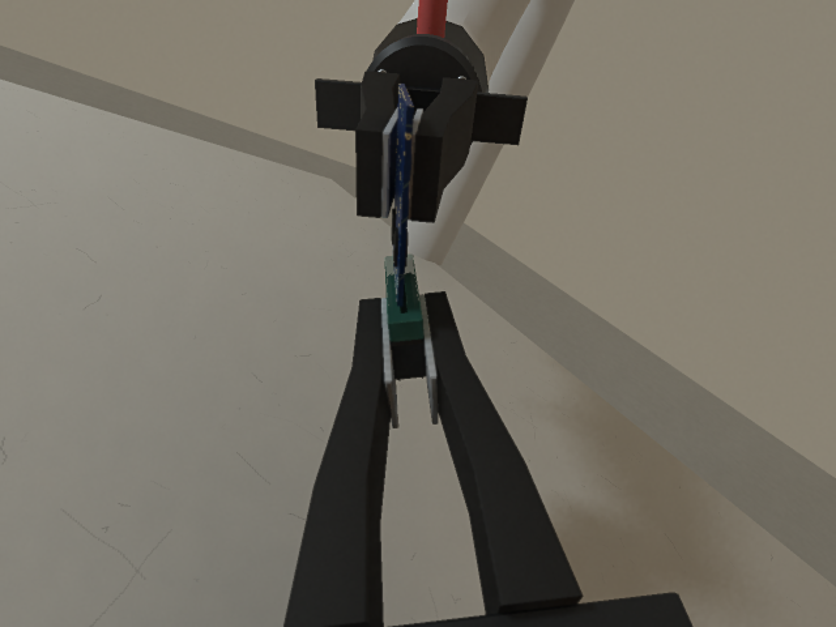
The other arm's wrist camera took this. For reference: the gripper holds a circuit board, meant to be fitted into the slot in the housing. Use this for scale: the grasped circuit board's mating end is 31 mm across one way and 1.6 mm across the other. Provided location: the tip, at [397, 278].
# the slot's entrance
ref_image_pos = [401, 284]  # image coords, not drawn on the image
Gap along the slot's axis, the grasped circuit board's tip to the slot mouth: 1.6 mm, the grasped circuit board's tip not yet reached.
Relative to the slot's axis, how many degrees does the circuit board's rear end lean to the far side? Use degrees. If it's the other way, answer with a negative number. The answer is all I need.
0
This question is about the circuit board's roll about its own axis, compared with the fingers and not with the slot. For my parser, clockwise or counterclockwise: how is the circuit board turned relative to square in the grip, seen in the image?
counterclockwise
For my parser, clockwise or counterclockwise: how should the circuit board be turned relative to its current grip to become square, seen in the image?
clockwise
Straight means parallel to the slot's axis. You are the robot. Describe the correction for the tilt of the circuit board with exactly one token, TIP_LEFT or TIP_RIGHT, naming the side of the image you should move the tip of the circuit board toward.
TIP_RIGHT
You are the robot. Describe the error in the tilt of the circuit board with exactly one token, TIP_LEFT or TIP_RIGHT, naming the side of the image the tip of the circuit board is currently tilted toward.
TIP_LEFT
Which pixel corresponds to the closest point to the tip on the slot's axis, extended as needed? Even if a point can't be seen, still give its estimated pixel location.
[401, 279]
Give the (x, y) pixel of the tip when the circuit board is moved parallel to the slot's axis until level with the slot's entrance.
[397, 283]
